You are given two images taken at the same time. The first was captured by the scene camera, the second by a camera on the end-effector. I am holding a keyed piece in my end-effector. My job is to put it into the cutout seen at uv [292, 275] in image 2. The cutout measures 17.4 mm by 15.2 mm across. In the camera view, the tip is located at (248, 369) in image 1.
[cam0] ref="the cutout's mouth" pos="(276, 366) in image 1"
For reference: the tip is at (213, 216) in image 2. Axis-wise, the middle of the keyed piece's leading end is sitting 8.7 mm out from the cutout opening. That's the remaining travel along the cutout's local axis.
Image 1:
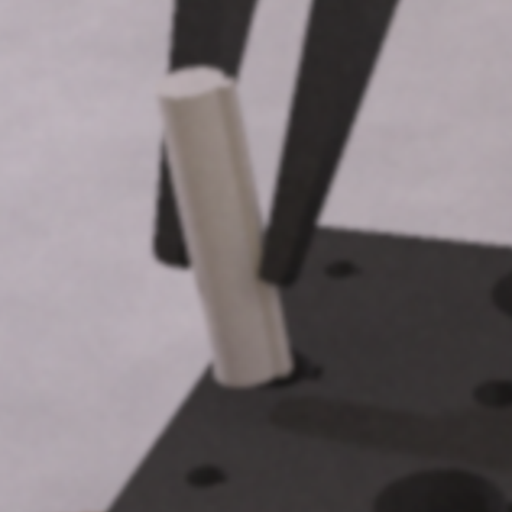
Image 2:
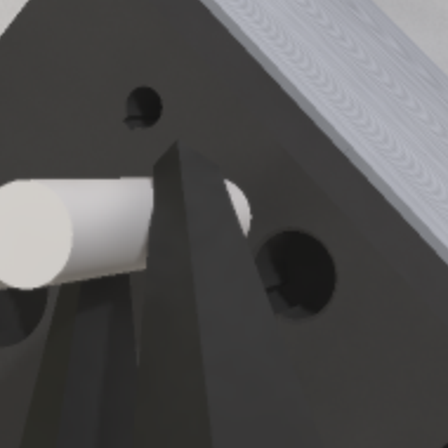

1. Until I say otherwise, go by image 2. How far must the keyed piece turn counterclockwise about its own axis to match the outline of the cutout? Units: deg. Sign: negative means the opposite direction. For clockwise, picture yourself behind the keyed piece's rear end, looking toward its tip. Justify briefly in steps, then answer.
Across its tip, its midline runs from (188, 187) to (238, 246)
Matched to the cutout, that would run from (188, 188) to (238, 245)
So it's rolled about 2° clockwise
Answer: 2

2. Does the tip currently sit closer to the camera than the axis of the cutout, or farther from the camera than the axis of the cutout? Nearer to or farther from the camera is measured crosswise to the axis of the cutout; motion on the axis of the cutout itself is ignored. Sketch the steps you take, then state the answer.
Image 2: tip at (213, 216), cutout at (292, 275)
Image 1: tip at (248, 369), cutout at (276, 366)
Let g be the gap along the axis, d the offset away from image 2's camera, and s the offset downward in image 2
s ≈ -12.8 mm
In image 2 it looks 9.6 mm out along the axis: 0.4 g + 0.91 d + 0.07 s = 9.6
In image 1 it looks 0.0 mm out along the axis: 0.85 g - 0.43 d + 0.32 s = 0.0
Solving: g = 8.7 mm, d = 7.7 mm
Answer: farther

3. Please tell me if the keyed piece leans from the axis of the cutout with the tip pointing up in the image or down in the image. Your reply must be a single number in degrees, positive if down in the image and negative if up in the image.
1

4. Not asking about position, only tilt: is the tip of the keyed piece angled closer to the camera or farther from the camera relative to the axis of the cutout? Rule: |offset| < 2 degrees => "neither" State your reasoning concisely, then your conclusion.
If it were straight, the keyed piece would be seen about 27° from end-on
It's seen about 21° from end-on
Its rear end leans 27 - 21 = 6° closer to the camera, so its tip points farther from the camera
Answer: farther
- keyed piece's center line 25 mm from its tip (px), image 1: (225, 260)
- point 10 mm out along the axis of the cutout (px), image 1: (272, 326)
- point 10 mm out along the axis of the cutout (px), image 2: (268, 282)
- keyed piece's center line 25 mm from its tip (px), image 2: (152, 222)
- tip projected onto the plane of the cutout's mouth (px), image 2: (235, 212)
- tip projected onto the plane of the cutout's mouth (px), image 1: (252, 405)

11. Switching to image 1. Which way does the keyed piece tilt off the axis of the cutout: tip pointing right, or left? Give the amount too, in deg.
4 degrees right

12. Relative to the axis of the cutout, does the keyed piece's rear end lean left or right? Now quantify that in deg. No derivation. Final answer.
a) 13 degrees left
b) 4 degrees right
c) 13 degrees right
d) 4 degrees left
d

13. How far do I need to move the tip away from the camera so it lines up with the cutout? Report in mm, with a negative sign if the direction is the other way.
13.7

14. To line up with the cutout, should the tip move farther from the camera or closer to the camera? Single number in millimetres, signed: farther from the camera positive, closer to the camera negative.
13.7
